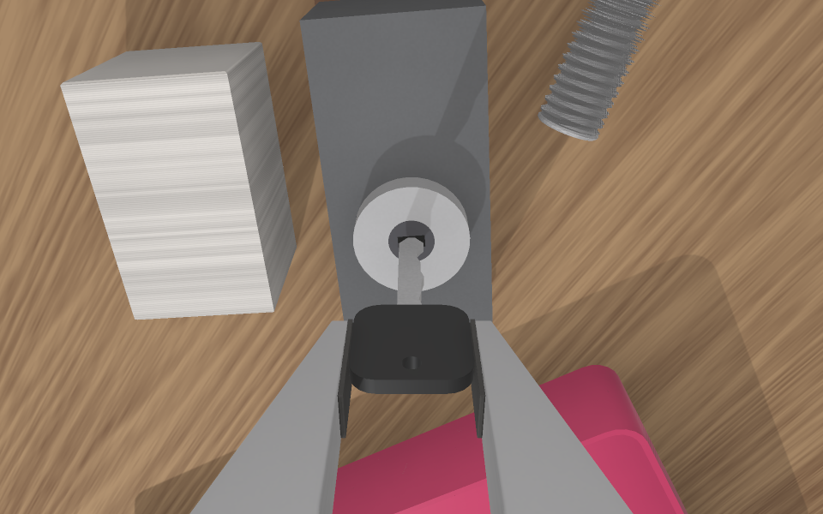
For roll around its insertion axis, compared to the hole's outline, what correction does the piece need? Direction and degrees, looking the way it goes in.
Counterclockwise 4°
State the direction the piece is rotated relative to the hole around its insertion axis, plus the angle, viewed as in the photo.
clockwise, 4°
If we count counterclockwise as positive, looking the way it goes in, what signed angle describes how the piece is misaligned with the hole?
-4°
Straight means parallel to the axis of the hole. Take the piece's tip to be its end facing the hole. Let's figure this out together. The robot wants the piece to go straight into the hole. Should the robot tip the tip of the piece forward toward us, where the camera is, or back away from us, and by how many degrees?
Back away from us, 3 degrees.
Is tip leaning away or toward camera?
toward
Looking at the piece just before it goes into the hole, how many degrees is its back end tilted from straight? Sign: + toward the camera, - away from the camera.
-3°
